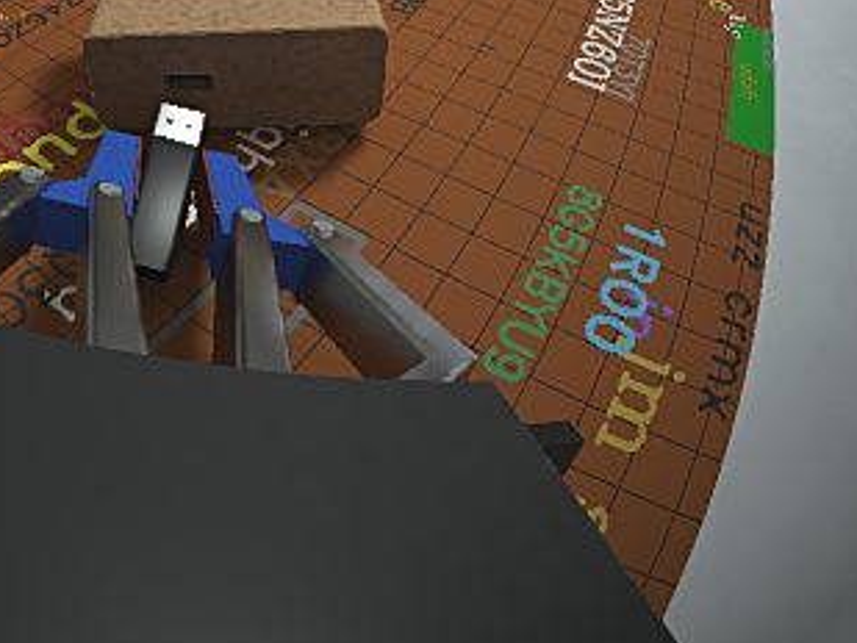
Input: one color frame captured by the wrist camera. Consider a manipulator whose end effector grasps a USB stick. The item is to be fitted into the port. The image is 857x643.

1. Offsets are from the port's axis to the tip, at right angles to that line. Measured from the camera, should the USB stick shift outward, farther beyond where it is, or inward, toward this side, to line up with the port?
Inward
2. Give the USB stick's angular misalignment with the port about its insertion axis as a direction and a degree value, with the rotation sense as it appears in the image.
clockwise 18 deg
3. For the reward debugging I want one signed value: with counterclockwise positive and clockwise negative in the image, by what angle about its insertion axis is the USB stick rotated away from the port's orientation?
-18°
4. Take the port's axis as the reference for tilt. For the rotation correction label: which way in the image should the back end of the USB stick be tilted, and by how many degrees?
Right, 5°
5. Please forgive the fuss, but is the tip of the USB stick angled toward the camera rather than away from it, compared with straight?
Yes
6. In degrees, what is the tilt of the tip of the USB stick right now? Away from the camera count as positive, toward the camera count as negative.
-8°
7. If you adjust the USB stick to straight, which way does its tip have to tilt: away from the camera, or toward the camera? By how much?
Away from the camera, 8 degrees
